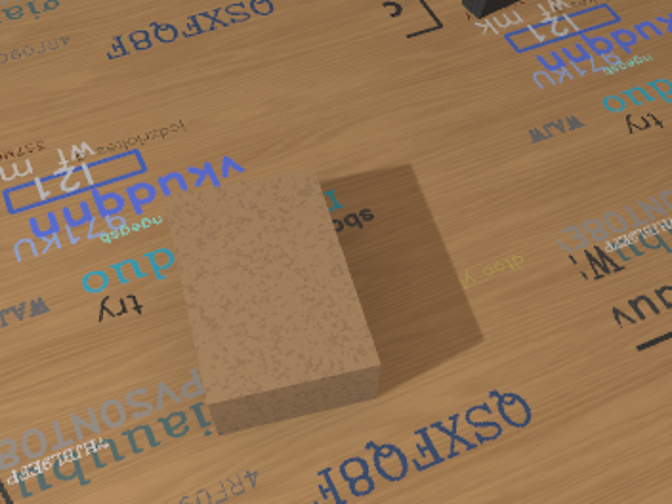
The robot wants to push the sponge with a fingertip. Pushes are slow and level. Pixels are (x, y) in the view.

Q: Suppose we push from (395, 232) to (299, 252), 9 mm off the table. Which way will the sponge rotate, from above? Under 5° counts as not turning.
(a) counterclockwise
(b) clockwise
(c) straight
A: a
